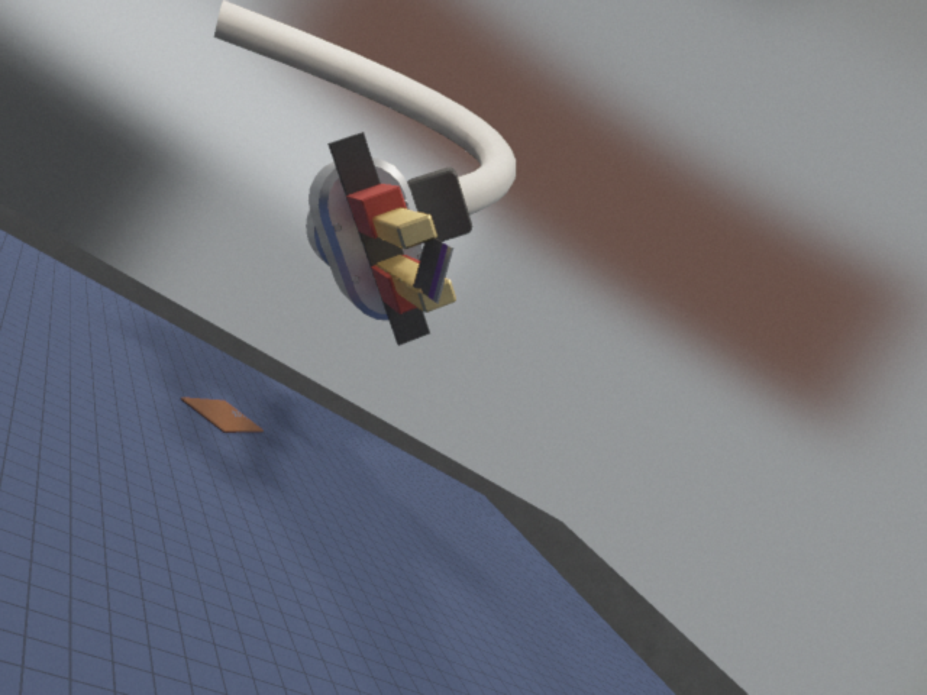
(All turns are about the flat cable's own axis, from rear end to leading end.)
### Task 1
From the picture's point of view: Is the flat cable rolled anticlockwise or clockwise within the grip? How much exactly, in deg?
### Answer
clockwise, 31.5°
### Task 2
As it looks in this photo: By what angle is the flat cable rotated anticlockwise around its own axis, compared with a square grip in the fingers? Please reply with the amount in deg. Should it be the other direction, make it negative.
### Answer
-31.5
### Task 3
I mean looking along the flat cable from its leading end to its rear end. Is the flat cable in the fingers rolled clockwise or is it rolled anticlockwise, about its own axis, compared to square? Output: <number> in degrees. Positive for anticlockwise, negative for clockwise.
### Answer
-31.5
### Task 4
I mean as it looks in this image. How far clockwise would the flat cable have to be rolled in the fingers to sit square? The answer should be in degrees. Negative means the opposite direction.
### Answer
-31.5
